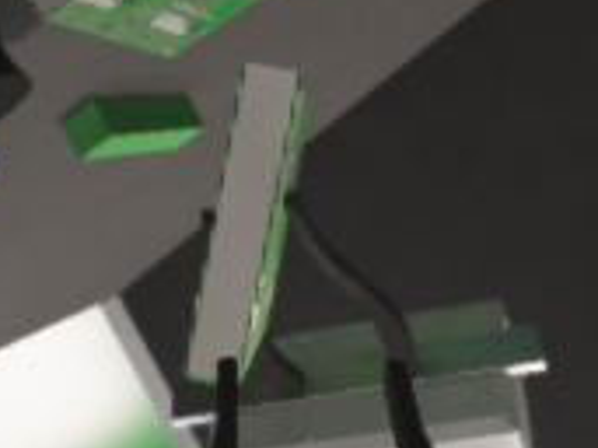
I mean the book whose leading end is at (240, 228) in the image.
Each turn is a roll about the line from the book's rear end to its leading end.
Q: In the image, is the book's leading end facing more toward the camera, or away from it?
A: toward

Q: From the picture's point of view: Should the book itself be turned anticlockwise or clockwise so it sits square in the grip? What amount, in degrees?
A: 24° anticlockwise

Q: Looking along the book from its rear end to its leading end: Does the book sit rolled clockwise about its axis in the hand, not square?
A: no

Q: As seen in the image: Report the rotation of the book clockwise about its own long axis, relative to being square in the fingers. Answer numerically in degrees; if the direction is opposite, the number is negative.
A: +24
